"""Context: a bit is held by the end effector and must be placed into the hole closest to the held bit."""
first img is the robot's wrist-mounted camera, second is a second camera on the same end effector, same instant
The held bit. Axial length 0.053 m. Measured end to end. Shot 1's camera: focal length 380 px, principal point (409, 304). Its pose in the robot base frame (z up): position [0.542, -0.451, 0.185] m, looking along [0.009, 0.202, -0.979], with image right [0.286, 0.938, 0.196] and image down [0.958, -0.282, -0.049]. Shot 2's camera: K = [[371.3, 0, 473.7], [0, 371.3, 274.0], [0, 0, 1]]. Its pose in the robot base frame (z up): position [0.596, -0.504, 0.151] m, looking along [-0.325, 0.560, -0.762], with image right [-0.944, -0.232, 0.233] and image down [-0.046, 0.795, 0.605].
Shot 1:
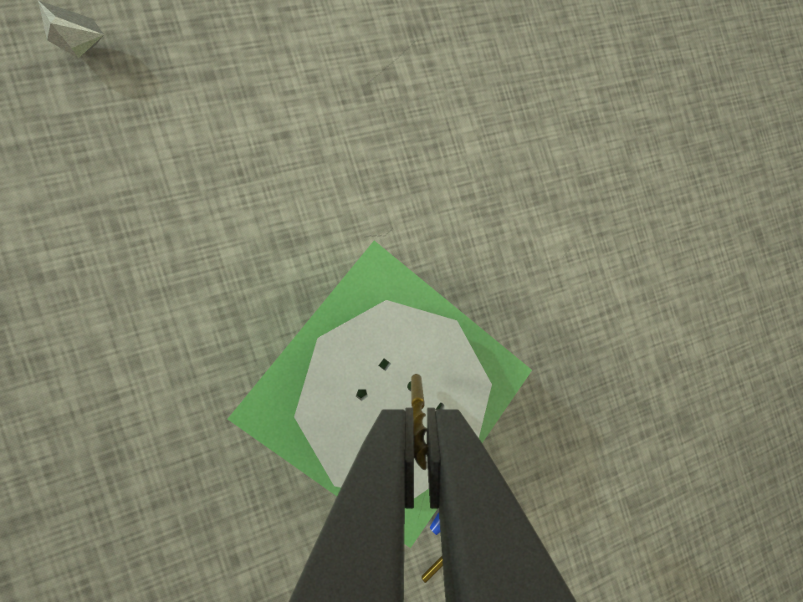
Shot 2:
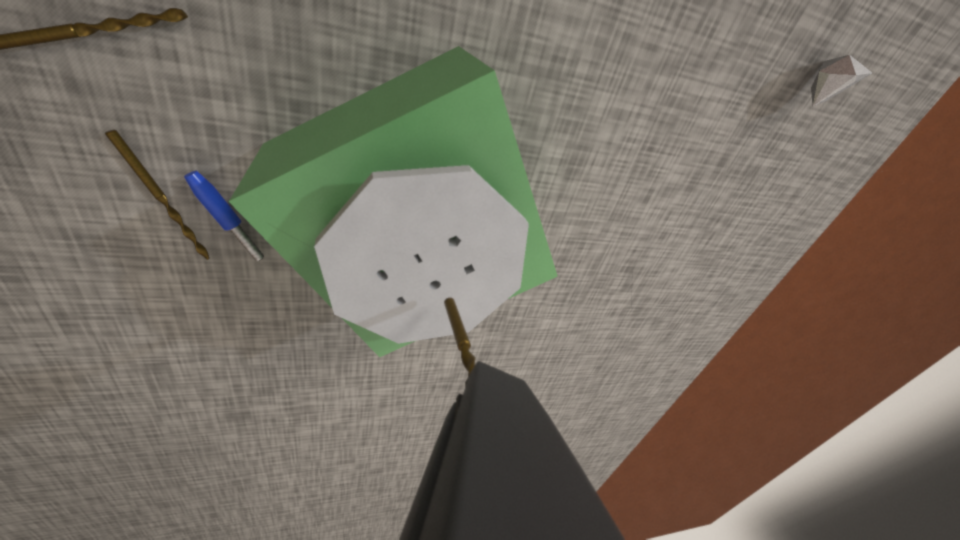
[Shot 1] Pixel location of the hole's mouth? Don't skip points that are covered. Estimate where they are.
(412, 386)

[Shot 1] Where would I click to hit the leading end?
(416, 378)

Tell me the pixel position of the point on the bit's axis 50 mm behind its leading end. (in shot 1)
(421, 452)

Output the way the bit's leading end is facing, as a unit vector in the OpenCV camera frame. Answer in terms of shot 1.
[0.00, -0.07, 1.00]

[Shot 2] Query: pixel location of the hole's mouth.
(435, 285)

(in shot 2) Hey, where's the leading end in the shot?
(449, 301)

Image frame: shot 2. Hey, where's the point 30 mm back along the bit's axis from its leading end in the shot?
(469, 361)

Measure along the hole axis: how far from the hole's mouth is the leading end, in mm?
7.1 mm

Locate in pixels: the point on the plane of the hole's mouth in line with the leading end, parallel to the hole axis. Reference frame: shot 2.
(445, 287)

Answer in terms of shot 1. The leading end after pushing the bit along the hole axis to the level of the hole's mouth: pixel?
(411, 375)

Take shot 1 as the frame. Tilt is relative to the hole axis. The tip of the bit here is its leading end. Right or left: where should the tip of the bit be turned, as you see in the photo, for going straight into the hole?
left

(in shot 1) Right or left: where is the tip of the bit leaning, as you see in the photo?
right

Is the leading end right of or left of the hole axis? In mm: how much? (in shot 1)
Left, 0.4 mm

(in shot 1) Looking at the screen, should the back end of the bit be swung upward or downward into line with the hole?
upward

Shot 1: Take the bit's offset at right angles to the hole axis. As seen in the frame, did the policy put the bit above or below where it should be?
Above

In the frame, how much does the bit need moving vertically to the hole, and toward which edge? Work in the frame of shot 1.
3.5 mm, toward the bottom edge

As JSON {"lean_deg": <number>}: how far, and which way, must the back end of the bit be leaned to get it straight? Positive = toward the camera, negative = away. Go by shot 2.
{"lean_deg": -13}
